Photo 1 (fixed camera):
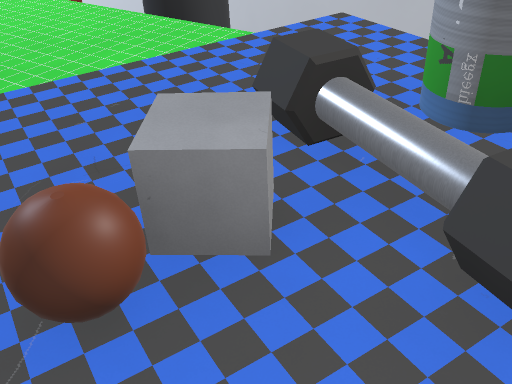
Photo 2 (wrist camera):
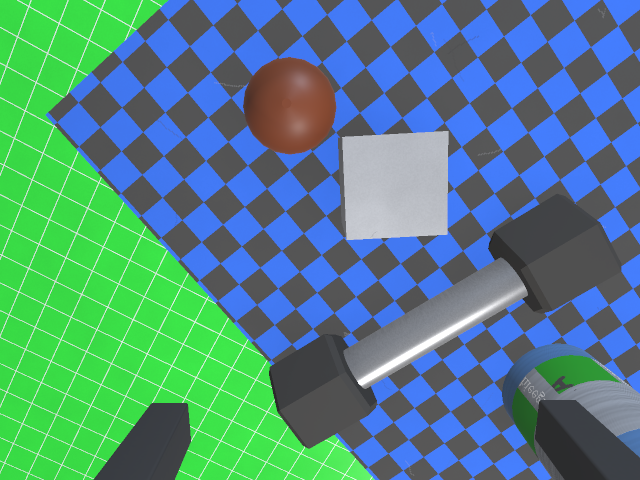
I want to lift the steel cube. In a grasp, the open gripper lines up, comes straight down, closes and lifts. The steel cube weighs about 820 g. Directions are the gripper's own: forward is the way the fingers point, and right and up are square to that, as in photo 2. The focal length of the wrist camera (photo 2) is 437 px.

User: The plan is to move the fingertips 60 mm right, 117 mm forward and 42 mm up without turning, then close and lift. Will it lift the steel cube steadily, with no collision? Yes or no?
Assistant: No

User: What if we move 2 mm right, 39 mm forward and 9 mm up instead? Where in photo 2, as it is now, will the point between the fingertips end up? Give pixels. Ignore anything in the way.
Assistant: (357, 321)

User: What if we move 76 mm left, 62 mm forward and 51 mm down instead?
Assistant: (155, 437)
